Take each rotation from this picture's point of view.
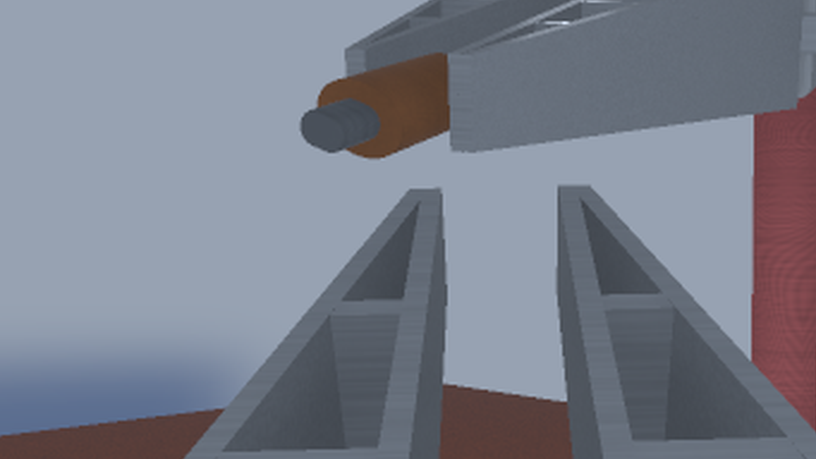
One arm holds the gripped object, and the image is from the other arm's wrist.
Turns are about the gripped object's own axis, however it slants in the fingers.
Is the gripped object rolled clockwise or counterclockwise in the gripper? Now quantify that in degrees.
17.7° clockwise
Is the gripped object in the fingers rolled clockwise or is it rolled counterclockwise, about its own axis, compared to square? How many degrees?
17.7° clockwise
